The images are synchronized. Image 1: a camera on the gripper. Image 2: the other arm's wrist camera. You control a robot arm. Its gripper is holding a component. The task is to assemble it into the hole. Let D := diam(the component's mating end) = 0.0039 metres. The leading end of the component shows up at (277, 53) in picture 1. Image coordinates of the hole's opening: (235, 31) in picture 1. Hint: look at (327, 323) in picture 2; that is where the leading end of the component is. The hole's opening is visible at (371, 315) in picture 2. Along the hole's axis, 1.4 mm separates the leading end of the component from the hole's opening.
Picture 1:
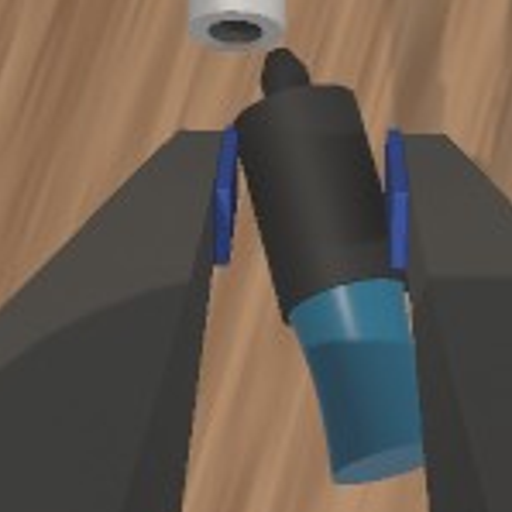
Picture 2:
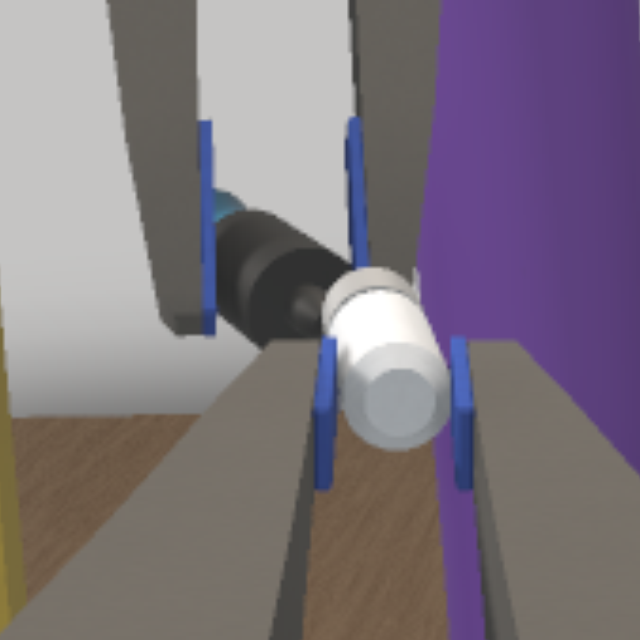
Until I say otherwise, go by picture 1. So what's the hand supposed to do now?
Swing the component's tail end 15.6° left, pivoting on its tip. Move the component 3.4 mm left and 0.8 mm closer to the camera. Then guide it straight in.
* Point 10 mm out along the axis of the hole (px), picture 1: (231, 150)
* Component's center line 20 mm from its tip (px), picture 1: (342, 289)
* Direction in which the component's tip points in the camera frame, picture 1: [-0.26, -0.86, 0.43]
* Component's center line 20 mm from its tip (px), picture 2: (251, 267)
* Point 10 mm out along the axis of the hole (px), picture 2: (361, 285)
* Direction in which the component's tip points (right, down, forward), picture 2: [0.35, 0.19, -0.92]
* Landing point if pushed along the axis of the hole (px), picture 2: (328, 327)
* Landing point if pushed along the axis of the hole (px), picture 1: (277, 37)
